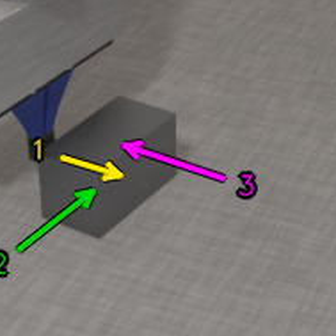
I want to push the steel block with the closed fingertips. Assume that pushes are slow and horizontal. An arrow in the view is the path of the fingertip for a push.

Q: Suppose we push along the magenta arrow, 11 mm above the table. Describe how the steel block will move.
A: It slides, and turns counterclockwise by about 40° (seen from above).
